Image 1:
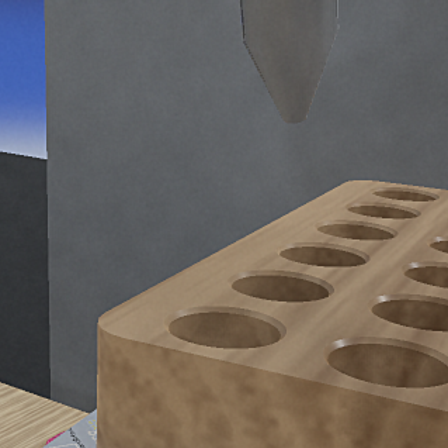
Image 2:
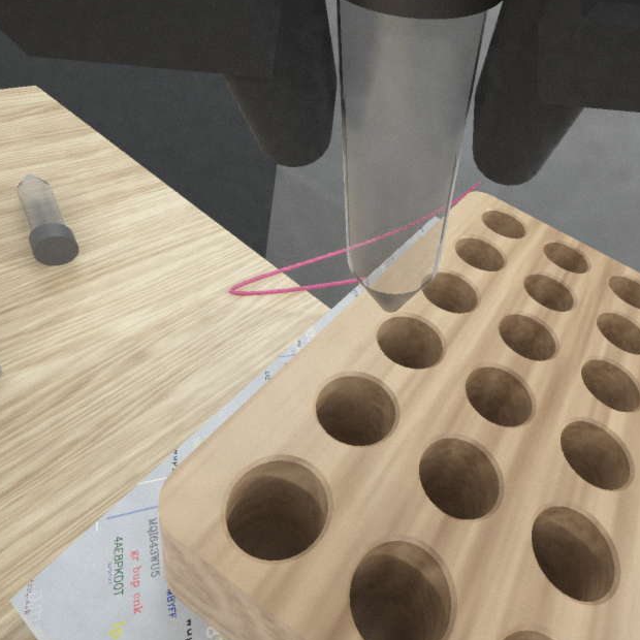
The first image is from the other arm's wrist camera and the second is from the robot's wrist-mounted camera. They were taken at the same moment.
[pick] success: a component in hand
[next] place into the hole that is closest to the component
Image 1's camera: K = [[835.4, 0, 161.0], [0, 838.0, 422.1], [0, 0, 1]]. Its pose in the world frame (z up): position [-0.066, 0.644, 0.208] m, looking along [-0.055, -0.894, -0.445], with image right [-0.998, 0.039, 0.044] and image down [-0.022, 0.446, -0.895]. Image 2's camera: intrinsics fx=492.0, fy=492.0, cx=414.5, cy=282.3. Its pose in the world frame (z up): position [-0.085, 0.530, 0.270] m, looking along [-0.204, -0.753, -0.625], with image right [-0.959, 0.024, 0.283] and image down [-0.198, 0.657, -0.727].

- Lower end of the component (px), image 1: (294, 119)
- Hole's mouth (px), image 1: (280, 285)
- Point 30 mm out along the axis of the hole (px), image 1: (294, 160)
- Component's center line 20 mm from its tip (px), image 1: (289, 28)
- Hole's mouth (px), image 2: (357, 406)
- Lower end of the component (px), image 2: (390, 304)
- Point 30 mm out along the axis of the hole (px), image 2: (381, 341)
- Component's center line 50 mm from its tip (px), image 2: (402, 142)
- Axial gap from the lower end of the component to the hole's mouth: 38.4 mm
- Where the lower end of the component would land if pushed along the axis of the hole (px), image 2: (358, 392)
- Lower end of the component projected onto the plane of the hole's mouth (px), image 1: (277, 278)
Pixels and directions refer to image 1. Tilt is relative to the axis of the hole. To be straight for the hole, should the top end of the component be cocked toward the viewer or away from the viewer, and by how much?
Away from the viewer, 13.9°
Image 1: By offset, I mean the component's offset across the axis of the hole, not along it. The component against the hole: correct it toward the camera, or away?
toward the camera
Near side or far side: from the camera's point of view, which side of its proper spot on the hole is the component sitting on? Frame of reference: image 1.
Far side
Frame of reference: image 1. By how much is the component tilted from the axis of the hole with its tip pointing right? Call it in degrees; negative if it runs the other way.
+9.2
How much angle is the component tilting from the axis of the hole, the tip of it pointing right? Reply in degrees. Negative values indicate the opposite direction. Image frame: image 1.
+9.2
